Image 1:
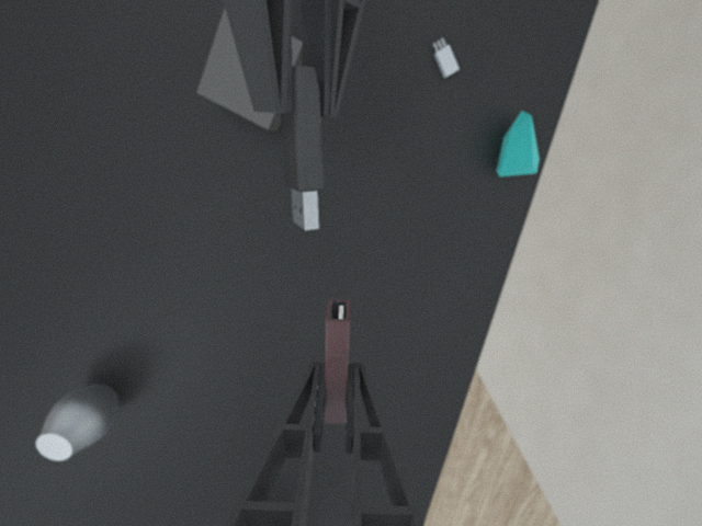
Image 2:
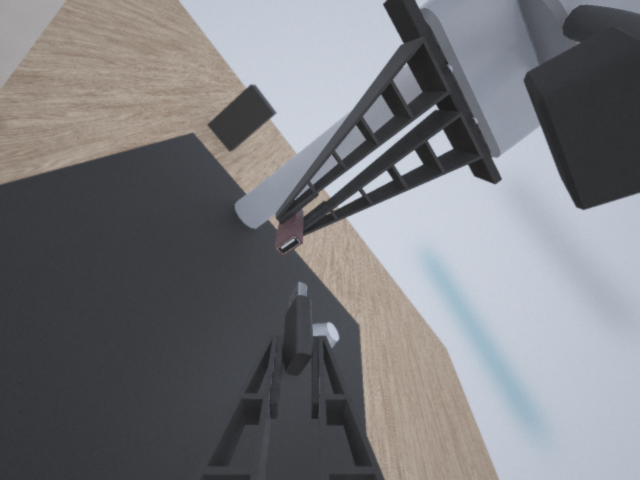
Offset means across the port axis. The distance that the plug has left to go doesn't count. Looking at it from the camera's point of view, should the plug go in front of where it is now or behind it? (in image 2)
front
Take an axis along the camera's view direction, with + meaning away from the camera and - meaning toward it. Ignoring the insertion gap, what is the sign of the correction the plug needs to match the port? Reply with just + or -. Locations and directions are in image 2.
-
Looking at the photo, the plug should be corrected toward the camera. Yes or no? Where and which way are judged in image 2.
Yes
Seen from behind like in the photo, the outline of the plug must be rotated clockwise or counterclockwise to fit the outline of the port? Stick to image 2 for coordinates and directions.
clockwise
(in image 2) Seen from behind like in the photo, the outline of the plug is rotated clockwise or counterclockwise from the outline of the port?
counterclockwise
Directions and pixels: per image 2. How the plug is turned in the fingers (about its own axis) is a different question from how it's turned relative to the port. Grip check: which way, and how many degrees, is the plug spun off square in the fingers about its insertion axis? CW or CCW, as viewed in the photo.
CW 24°
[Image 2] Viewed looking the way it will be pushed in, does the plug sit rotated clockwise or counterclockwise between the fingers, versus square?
clockwise
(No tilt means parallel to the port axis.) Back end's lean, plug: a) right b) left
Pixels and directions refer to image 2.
a
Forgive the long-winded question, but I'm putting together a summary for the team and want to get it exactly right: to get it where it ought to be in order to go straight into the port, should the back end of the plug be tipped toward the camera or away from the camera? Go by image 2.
Toward
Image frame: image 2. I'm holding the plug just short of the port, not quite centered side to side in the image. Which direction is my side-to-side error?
Rightward.
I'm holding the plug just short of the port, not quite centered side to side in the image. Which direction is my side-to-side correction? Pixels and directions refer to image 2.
Leftward.
